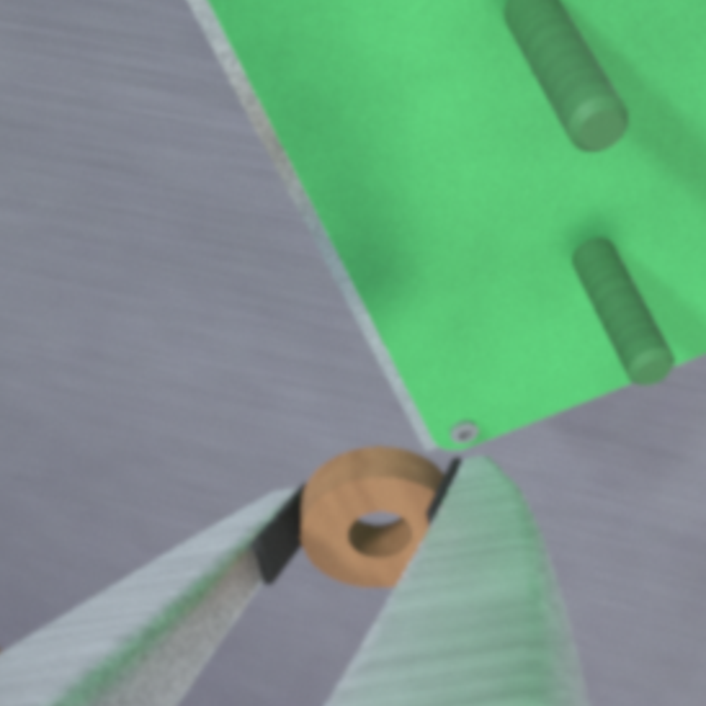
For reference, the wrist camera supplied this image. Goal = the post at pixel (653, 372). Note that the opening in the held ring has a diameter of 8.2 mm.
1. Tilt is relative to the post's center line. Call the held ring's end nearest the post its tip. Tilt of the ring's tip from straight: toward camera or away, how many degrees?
Away, 13°
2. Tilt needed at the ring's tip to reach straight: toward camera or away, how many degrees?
Toward, 13°
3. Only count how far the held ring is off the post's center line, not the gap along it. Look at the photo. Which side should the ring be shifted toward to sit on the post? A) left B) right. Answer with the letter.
B
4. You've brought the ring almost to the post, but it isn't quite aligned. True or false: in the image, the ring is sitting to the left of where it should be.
True
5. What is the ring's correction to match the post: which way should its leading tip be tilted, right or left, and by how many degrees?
Left, 7 degrees
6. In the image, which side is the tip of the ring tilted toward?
Right
